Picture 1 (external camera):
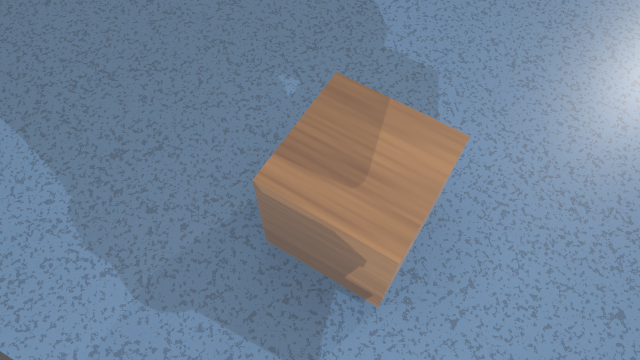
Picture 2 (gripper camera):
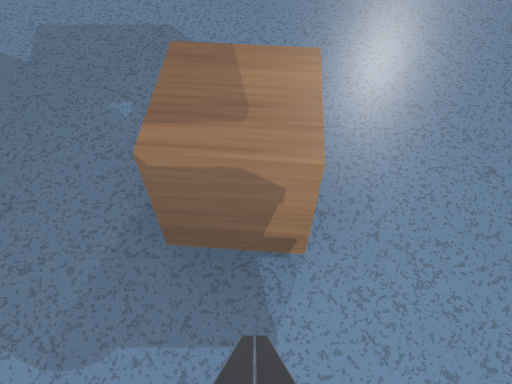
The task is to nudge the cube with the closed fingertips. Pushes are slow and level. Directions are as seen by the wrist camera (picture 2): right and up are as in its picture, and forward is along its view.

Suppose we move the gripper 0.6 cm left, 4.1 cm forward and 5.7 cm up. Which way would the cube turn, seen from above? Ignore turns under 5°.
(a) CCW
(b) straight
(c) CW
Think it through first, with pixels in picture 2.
The push goes from (254, 364) to (236, 151).
In picture 2, it goes mostly up.
The center of mass is at (239, 151). Projected to the push's height, it's at (240, 159).
The push's line passes through the center of mass.
Pushing up, through the center of mass, slides it with almost no turn.
Answer: b

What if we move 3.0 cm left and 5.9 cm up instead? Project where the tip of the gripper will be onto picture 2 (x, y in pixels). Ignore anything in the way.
(133, 127)

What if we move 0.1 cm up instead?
(254, 360)
